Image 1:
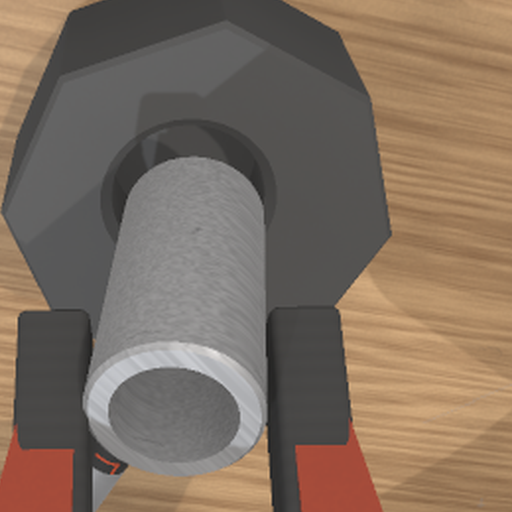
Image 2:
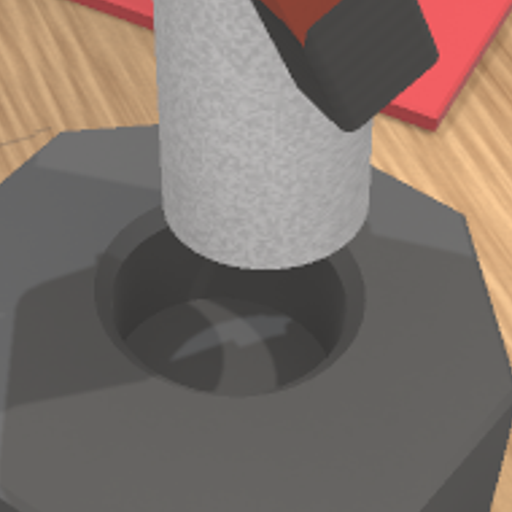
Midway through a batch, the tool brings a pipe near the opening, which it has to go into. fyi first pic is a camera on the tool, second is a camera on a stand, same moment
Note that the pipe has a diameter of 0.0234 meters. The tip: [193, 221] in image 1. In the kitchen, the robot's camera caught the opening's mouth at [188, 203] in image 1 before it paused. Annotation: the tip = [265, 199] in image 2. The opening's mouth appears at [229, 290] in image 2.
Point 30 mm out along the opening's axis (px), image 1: [198, 302]
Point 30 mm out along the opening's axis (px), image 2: [242, 105]
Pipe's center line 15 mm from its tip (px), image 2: [265, 95]
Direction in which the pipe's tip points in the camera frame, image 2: [0.07, 0.72, 0.69]
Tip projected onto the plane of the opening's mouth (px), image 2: [258, 276]
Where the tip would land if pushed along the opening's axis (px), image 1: [189, 182]
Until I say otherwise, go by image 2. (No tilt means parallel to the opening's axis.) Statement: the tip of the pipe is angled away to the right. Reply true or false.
true
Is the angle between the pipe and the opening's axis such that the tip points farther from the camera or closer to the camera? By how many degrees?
5° closer
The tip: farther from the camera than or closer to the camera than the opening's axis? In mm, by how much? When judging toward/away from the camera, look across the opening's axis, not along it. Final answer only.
2.5 mm farther
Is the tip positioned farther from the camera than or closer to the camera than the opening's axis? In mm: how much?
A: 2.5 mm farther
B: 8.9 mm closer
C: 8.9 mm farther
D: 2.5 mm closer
A
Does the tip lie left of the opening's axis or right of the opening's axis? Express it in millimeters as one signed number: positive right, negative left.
+3.3
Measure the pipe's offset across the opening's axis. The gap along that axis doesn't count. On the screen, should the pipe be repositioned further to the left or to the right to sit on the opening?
It should be repositioned further to the left.
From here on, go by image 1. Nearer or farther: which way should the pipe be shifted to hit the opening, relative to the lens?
Farther
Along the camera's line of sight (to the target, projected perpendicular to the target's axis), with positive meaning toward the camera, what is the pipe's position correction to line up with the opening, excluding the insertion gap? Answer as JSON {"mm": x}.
{"mm": -4.1}
